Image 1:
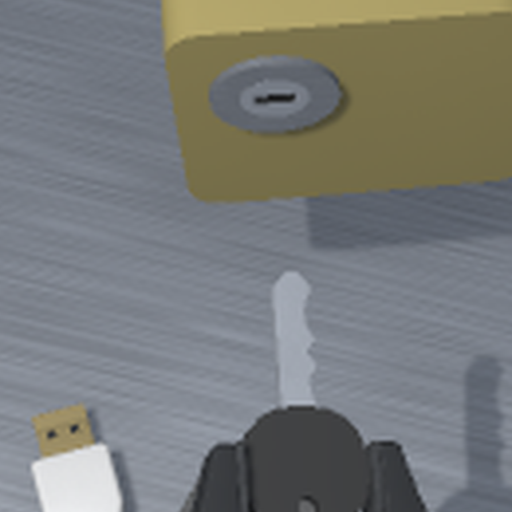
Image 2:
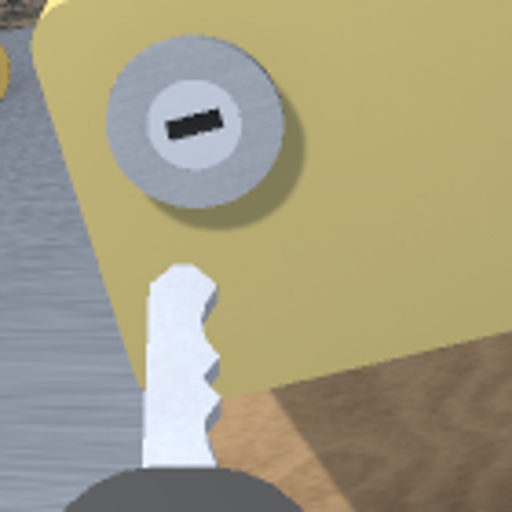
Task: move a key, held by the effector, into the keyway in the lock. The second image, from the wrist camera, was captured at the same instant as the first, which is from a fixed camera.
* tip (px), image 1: (289, 274)
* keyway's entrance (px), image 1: (275, 98)
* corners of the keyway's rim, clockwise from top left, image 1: (253, 96), (295, 93), (296, 101), (254, 104)
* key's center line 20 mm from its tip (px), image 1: (297, 377)
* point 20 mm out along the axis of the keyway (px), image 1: (282, 189)
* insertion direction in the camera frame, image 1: [-0.11, -0.91, 0.40]
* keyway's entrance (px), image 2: (194, 124)
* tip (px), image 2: (183, 274)
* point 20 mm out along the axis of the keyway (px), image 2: (189, 193)
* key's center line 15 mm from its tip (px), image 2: (183, 382)
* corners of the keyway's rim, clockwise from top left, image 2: (164, 121), (218, 107), (224, 127), (170, 141)
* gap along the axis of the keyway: 38 mm
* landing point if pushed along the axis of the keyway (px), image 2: (194, 126)
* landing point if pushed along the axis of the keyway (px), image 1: (275, 99)
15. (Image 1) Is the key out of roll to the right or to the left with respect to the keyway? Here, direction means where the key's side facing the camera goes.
right
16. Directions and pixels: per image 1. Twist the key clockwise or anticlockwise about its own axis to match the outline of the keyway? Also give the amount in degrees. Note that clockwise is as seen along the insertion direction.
17° anticlockwise
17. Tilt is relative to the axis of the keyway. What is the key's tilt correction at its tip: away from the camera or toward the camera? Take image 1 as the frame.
The tip needs 11° away from the camera.
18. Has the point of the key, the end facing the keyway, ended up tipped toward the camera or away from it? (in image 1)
Toward the camera
